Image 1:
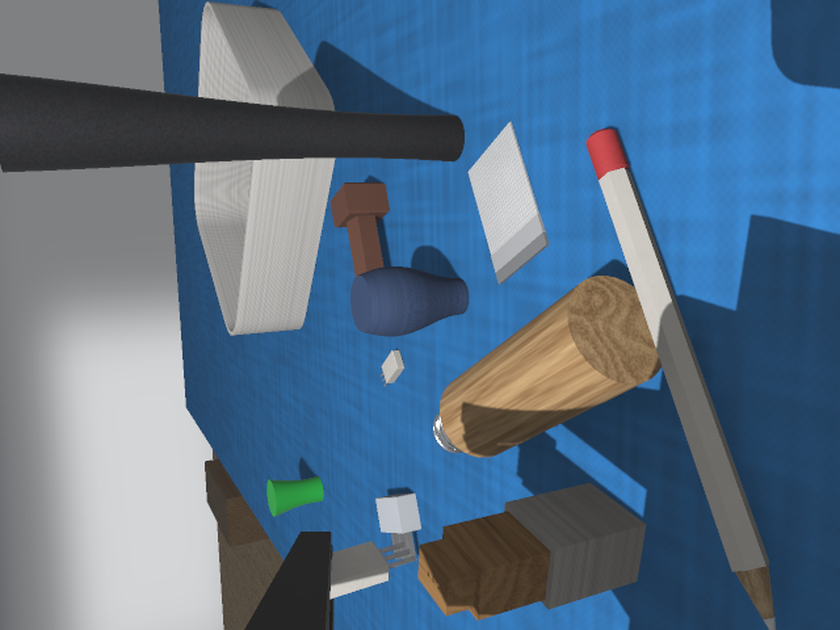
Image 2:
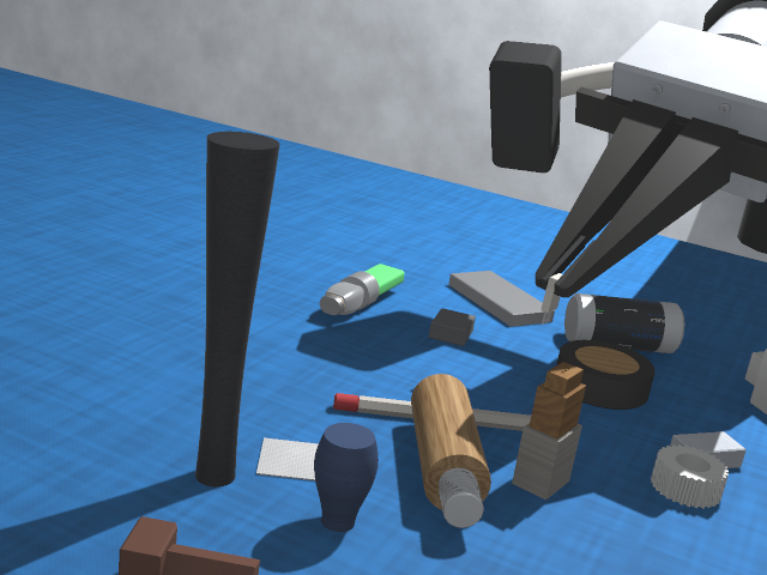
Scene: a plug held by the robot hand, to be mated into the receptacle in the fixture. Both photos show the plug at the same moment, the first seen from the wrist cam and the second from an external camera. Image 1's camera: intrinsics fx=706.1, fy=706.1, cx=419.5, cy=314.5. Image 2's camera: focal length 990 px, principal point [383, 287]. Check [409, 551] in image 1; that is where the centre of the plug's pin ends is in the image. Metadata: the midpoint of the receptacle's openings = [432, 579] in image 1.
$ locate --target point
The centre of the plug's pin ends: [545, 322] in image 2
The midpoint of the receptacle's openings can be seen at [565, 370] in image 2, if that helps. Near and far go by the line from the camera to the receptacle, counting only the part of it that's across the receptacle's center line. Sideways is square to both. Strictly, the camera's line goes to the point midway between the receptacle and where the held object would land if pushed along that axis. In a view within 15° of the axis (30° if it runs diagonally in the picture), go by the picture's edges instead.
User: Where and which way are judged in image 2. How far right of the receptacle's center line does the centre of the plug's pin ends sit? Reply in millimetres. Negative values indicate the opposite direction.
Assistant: -12.3

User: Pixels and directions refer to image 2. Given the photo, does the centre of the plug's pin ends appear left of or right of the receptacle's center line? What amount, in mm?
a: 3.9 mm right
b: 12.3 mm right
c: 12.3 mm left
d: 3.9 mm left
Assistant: c

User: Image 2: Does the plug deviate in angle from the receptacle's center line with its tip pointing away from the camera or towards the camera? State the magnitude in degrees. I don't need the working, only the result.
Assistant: Away, 1.1°

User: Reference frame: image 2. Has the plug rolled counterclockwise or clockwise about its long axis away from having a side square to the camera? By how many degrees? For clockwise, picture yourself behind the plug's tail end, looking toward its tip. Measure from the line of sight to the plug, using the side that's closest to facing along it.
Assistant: Unclear from this view: somewhere between 32.0° clockwise and 7.0° counterclockwise. I'd look again from closer, or from another side.

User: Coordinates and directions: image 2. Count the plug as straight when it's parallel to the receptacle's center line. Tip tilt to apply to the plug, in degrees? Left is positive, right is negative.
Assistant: -3.2°

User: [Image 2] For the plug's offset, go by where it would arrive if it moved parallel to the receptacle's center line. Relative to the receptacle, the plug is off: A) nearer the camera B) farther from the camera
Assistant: B

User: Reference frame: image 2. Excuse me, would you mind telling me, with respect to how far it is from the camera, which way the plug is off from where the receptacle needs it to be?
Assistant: Too far from the camera

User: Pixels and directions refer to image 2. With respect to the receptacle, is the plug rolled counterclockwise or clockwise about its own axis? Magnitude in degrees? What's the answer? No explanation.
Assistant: 0.0°
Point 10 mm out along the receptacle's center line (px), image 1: [393, 589]
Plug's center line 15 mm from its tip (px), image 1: [340, 572]
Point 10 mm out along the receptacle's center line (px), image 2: [570, 348]
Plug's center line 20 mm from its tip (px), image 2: [556, 280]
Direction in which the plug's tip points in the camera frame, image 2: [-0.18, 0.91, 0.38]
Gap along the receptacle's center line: 12.2 mm
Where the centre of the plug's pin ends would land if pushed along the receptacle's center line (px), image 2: [540, 348]
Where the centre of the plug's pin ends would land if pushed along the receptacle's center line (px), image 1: [460, 538]

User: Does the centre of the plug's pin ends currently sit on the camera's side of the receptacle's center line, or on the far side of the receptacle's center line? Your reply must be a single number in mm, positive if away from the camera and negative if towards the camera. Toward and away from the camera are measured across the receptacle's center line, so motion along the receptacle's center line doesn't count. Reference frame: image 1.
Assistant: -20.0

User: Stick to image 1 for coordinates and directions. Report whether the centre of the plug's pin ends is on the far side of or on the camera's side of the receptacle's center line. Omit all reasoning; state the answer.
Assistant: Camera's side
